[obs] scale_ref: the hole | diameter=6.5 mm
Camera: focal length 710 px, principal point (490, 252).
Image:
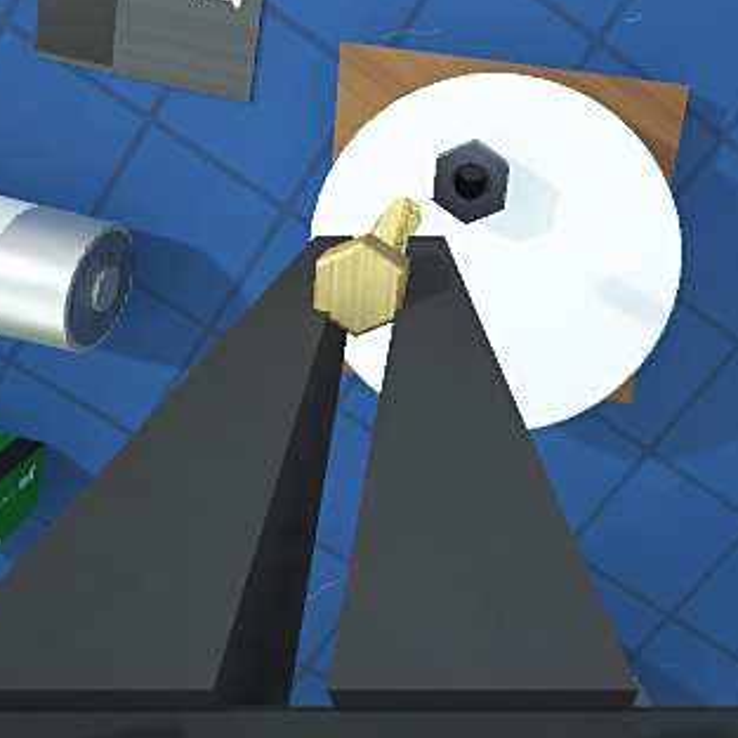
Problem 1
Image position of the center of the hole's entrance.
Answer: (470, 184)
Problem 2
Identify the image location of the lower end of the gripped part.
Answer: (404, 214)
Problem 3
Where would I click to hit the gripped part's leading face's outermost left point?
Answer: (386, 214)
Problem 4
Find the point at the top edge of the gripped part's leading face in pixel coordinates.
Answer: (404, 196)
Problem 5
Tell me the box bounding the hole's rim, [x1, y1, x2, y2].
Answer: [453, 167, 487, 201]
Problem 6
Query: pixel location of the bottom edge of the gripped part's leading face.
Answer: (405, 232)
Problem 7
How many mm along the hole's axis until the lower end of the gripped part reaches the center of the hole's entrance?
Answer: Hard to tell when looking along the axis: roughly 12 to 26 mm. A side view would settle it.
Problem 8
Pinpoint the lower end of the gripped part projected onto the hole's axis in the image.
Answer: (466, 206)
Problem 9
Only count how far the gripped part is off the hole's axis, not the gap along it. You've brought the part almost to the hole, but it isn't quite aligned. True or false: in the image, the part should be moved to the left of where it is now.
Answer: False
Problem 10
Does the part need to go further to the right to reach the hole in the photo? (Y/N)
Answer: Y
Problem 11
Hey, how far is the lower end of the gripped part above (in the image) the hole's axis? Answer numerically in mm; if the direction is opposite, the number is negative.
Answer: -1
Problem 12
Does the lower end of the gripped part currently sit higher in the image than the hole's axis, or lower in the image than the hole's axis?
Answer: lower
